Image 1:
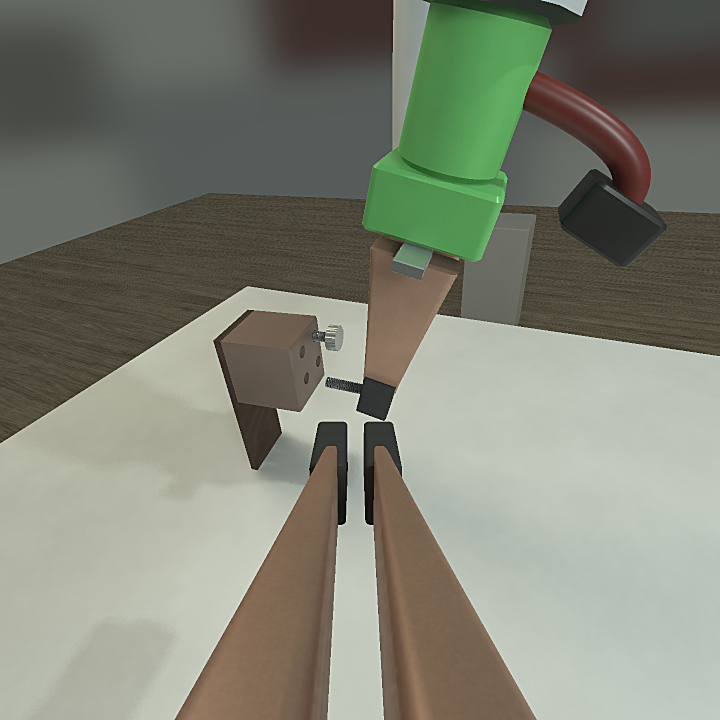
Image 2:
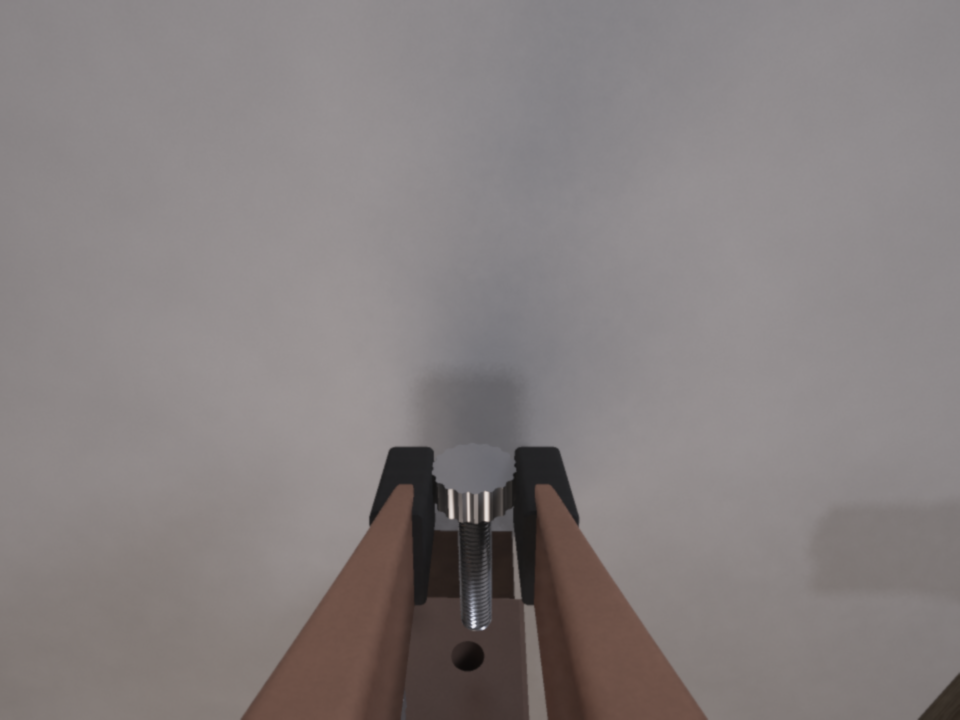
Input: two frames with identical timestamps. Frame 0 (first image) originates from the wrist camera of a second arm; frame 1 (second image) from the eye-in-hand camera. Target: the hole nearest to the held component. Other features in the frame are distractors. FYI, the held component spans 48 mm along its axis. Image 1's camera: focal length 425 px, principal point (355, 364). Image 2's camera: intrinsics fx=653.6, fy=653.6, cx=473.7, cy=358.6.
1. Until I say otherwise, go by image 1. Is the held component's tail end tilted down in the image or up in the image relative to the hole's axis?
Down

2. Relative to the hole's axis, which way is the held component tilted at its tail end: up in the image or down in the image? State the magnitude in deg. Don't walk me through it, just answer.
4° down

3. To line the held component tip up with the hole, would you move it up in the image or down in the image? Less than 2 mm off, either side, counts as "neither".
neither

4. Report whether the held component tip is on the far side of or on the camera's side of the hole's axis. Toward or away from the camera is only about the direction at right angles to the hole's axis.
Camera's side

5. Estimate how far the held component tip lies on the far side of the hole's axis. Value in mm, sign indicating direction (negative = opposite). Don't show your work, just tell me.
-2.6

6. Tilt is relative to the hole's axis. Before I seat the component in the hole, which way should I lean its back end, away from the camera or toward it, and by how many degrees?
Toward the camera, by 4 degrees.

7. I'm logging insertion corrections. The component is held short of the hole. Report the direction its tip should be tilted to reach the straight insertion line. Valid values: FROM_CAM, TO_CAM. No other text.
FROM_CAM
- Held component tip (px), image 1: (326, 381)
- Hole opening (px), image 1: (306, 378)
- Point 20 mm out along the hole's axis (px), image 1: (331, 381)
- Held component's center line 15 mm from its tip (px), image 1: (346, 385)
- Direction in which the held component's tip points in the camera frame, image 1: [-0.95, -0.19, 0.23]
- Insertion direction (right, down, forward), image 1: [-0.95, -0.12, 0.29]
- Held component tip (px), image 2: (476, 619)
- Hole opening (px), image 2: (467, 655)
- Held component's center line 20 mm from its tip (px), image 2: (475, 560)
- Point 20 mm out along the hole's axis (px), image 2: (466, 608)
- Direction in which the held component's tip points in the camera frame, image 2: [0.01, 0.89, 0.45]
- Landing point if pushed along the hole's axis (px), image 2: (476, 659)
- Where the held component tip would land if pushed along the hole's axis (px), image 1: (305, 378)
